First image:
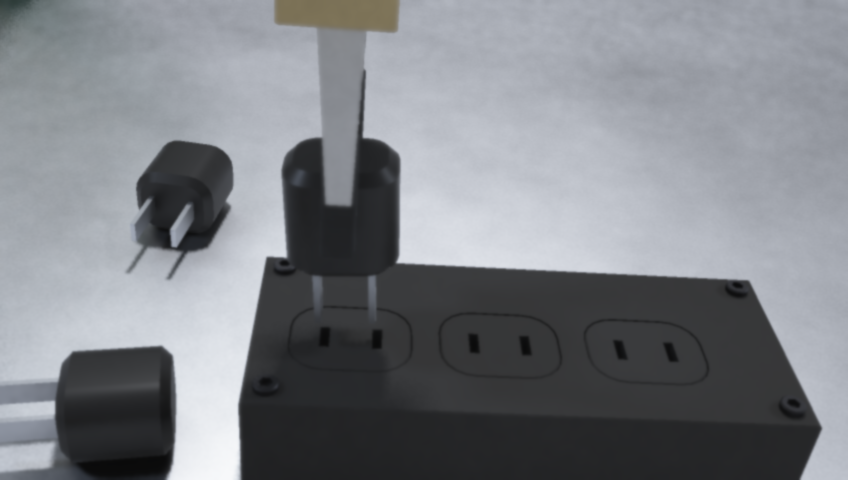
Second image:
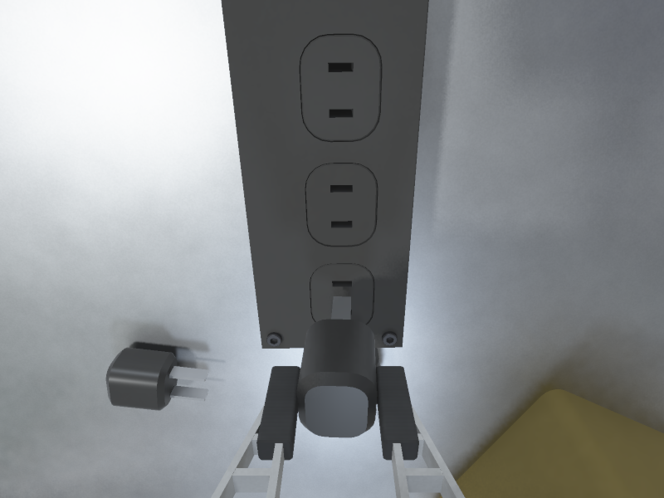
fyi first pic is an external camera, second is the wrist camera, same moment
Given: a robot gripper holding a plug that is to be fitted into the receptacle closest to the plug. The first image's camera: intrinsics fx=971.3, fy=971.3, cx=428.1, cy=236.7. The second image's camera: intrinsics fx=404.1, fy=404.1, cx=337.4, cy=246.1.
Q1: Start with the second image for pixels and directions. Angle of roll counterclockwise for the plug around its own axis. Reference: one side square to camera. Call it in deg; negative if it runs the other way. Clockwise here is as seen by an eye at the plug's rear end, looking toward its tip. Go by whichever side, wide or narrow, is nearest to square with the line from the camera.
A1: 2
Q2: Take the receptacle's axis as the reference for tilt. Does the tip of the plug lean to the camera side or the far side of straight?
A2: It leans to the camera side, by 3°.
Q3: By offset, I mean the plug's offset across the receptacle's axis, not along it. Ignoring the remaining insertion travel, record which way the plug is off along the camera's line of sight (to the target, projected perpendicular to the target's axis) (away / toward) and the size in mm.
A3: Away, 1 mm
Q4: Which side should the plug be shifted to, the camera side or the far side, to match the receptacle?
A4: The camera side, 1 mm.
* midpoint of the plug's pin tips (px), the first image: [345, 316]
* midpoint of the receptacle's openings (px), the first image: [350, 337]
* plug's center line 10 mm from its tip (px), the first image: [344, 281]
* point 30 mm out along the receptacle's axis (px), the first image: [355, 235]
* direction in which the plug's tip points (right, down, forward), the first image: [-0.02, 0.85, 0.53]
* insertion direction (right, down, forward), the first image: [-0.08, 0.82, 0.56]
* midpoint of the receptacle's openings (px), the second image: [342, 298]
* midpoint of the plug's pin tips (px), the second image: [342, 311]
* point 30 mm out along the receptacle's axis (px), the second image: [343, 352]
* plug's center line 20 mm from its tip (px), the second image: [339, 351]
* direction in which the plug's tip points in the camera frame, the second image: [0.05, -0.49, 0.87]
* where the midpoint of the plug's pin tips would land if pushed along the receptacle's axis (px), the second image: [342, 301]
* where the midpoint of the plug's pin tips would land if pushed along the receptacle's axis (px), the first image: [344, 337]
